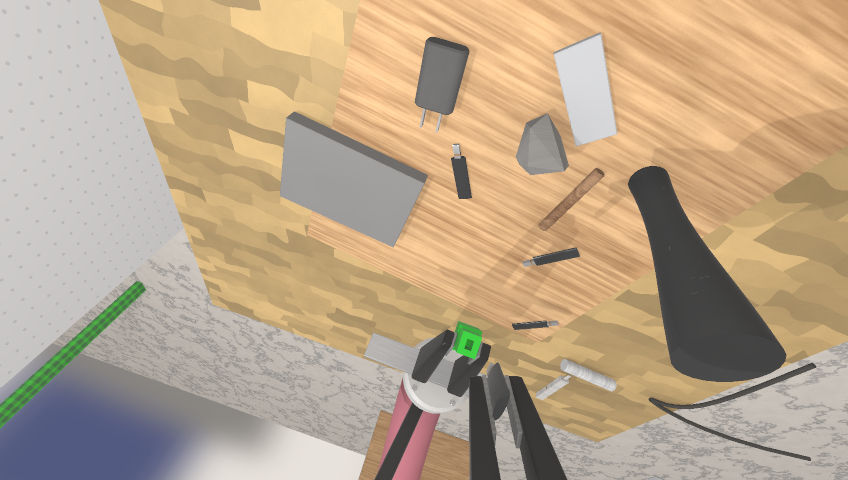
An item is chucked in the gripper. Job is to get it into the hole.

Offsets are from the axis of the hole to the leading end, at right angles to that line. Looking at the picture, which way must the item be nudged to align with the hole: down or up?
Up
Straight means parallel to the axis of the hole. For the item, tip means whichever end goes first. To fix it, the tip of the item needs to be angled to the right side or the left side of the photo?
It needs to be angled to the left side.
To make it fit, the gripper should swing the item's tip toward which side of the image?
Left
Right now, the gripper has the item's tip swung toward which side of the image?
Right
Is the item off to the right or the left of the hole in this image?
The right
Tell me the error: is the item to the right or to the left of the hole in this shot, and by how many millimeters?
To the right, 9.6 millimeters
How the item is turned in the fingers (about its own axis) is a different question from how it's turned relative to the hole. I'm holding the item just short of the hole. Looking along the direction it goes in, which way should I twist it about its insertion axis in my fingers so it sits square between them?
Counterclockwise
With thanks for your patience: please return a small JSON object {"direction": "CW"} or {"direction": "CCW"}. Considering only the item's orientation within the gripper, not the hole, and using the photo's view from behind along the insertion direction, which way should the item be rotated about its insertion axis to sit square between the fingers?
{"direction": "CCW"}
